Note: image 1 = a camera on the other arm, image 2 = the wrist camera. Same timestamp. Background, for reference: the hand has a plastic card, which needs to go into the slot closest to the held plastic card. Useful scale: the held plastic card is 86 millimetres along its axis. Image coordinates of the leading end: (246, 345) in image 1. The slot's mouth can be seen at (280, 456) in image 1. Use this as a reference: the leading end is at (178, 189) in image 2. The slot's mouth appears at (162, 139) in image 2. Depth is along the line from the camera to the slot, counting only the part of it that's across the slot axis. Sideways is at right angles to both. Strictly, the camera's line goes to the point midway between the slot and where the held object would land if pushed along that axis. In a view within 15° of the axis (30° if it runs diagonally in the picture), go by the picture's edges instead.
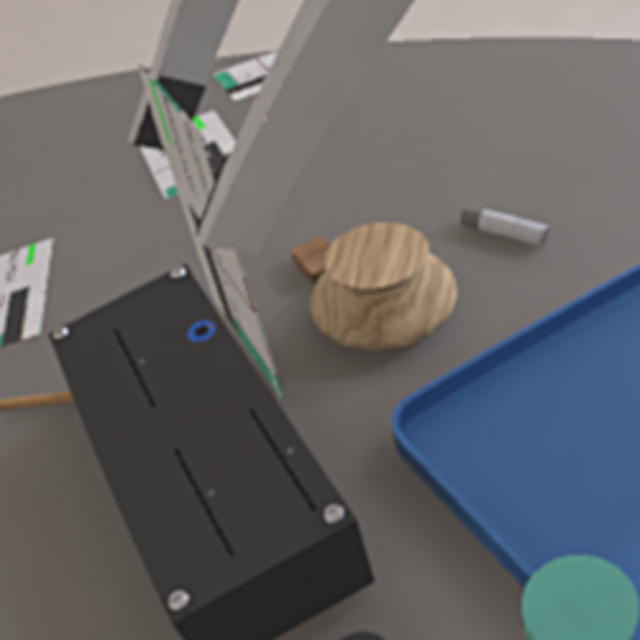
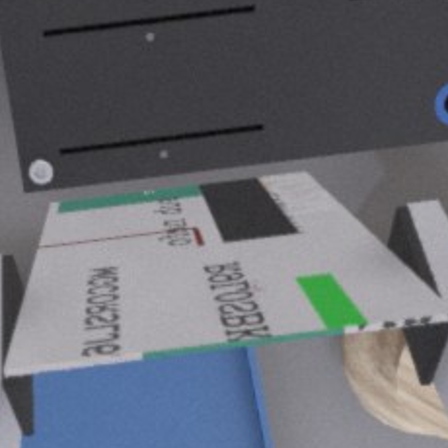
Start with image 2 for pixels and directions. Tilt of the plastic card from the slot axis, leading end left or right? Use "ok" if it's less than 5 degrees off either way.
ok

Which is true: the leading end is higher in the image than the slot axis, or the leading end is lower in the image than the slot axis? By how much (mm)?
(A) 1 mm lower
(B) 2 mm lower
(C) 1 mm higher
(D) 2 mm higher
B

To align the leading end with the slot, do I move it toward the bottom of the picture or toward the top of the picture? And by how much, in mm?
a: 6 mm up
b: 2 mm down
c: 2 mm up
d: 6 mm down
c
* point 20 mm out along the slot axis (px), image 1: (266, 419)
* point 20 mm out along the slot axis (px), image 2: (166, 152)
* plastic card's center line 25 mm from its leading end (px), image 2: (188, 218)
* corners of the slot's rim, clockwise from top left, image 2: (62, 149), (260, 124), (260, 130), (63, 154)
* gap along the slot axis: 53 mm
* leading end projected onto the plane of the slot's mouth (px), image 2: (164, 146)
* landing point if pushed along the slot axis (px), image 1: (284, 453)
